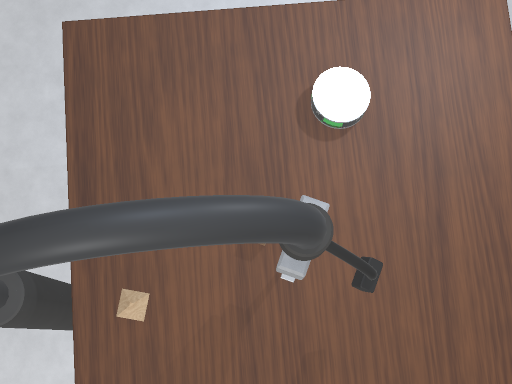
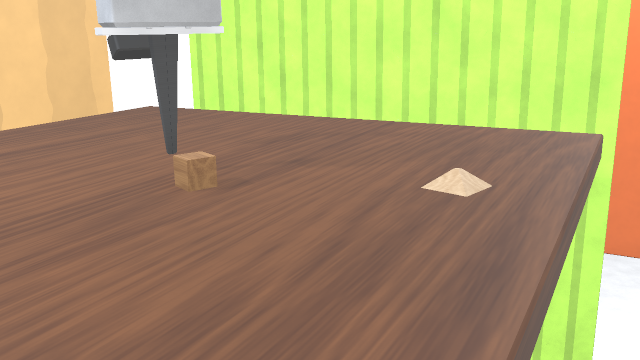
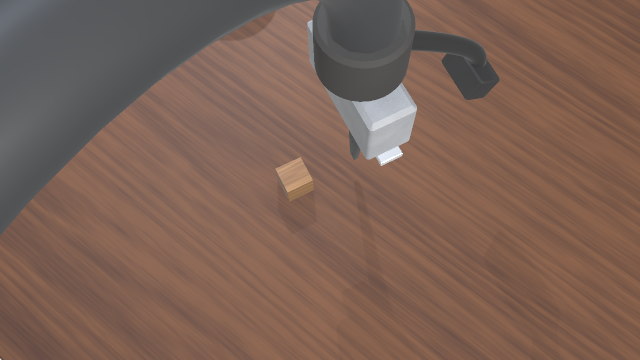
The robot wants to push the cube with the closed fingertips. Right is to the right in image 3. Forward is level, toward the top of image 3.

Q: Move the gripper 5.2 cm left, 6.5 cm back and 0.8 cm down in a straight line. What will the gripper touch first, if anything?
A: Nothing
